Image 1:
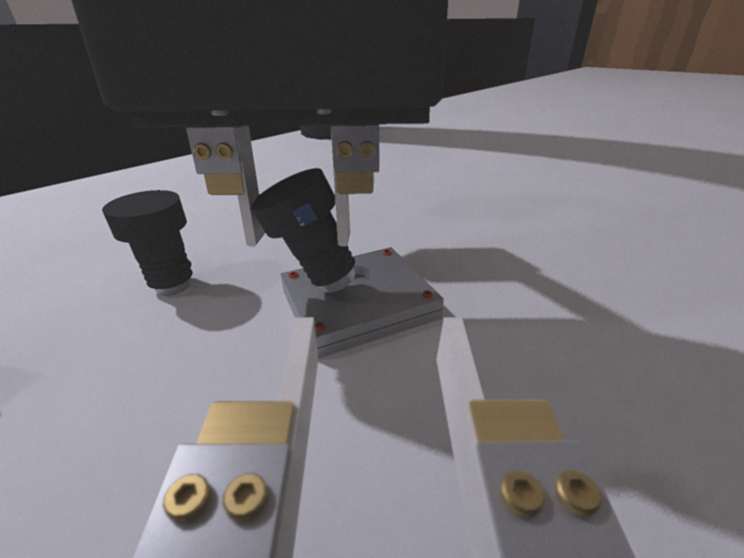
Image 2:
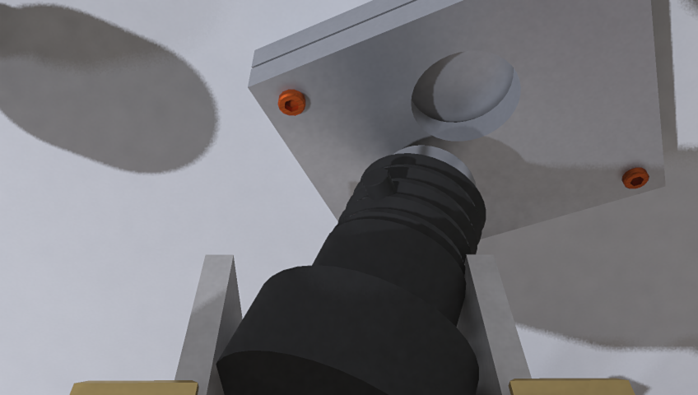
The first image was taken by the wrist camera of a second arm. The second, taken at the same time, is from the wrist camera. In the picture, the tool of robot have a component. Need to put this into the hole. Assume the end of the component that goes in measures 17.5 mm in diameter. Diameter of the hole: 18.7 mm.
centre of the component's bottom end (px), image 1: (338, 280)
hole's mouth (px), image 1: (352, 274)
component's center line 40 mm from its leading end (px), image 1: (296, 206)
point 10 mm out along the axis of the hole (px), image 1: (351, 257)
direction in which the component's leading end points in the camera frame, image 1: [0.39, 0.76, 0.52]
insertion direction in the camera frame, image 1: [0.01, 0.83, 0.56]
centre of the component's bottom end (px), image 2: (429, 182)
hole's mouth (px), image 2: (465, 98)
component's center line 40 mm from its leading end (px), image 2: (352, 371)
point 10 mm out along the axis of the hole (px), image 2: (475, 135)
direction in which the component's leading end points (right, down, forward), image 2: [0.36, -0.66, 0.66]
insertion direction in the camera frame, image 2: [-0.02, -0.70, 0.71]
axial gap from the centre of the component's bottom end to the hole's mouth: 6.0 mm
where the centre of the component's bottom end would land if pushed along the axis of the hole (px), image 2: (426, 160)
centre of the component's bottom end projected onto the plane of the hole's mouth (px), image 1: (339, 291)
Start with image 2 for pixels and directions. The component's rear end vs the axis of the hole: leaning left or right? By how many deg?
left, 21°
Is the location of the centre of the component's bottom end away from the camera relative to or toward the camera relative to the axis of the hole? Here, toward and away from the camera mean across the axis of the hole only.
away
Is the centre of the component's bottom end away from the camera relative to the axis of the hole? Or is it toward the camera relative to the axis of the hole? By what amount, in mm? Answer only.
away, 11.8 mm
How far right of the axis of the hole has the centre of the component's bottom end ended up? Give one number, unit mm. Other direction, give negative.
-9.1
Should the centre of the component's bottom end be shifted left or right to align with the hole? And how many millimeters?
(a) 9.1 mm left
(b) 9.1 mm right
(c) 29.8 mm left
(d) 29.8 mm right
b
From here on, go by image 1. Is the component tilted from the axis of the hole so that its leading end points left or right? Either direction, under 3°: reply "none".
right
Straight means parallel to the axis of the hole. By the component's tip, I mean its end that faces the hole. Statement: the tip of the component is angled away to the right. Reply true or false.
true
